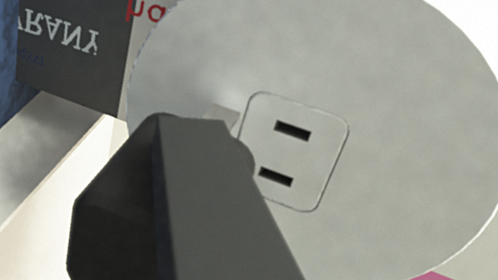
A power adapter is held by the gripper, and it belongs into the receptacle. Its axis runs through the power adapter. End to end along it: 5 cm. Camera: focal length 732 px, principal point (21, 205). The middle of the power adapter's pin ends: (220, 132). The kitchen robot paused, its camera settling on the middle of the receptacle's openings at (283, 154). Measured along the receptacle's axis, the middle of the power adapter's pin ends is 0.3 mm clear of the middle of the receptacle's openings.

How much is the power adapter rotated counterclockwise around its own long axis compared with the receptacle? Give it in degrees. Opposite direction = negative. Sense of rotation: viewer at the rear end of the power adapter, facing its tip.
0

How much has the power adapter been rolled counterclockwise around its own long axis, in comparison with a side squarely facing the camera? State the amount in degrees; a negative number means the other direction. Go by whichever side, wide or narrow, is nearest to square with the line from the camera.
16

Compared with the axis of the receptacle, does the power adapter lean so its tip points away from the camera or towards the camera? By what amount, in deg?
1° towards

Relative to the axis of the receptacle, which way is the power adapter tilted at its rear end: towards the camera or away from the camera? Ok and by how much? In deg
1° away

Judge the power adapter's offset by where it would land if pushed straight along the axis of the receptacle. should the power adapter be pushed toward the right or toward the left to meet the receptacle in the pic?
toward the right

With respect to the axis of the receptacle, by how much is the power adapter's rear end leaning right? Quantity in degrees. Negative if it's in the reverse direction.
0

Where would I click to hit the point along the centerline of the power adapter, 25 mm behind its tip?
(177, 193)

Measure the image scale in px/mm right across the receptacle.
4.7

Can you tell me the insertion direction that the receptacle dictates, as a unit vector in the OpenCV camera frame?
[0.52, -0.55, 0.65]

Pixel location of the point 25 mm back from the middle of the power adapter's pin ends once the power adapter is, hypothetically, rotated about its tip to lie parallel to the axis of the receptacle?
(178, 192)

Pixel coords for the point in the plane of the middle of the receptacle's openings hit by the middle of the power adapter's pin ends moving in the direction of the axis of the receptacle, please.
(221, 132)
